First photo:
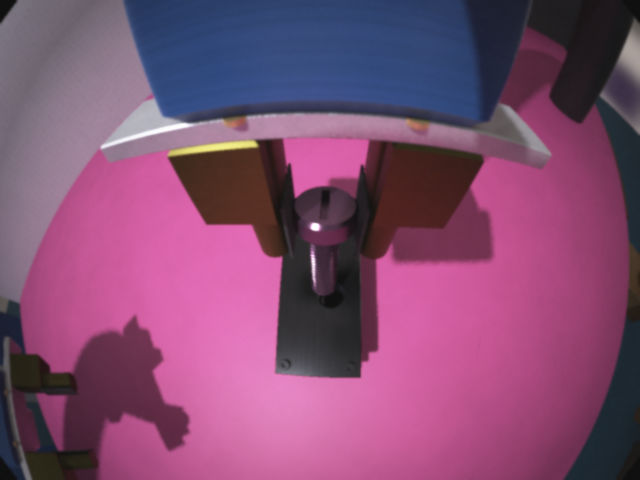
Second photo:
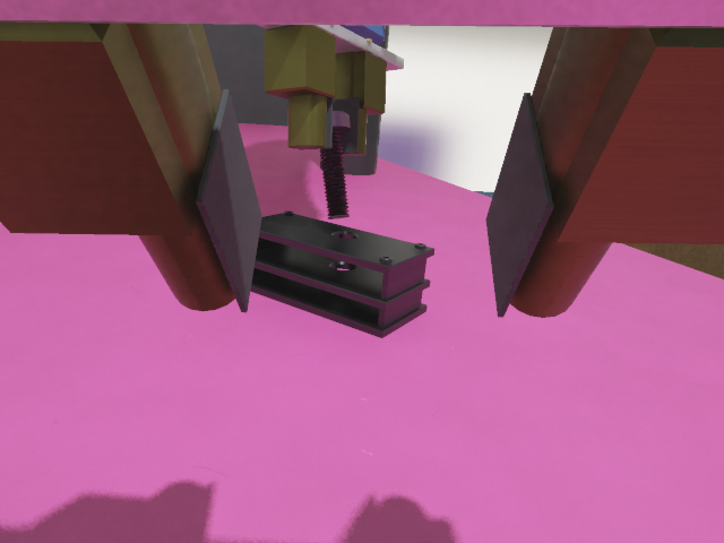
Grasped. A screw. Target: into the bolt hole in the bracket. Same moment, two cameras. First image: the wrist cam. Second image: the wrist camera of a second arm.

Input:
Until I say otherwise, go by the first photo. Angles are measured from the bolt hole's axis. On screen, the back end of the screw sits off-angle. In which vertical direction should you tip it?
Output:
Down
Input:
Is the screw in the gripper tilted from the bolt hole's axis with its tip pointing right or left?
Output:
left
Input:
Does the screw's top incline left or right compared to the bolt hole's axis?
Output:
right
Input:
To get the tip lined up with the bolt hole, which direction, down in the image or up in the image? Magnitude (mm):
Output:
down, 3 mm
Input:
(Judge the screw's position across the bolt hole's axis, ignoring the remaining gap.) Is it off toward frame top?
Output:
Yes
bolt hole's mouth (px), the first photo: (330, 294)
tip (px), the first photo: (323, 285)
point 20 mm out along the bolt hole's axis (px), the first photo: (326, 287)
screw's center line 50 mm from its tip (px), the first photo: (325, 208)
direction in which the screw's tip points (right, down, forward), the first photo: [0.00, 0.67, 0.75]
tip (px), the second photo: (338, 217)
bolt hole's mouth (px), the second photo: (345, 235)
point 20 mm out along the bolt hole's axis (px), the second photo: (348, 196)
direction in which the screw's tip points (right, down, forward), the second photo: [0.12, 0.99, 0.03]
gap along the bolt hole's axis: 9 mm
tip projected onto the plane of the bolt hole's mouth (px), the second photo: (337, 234)
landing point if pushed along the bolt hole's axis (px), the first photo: (326, 289)
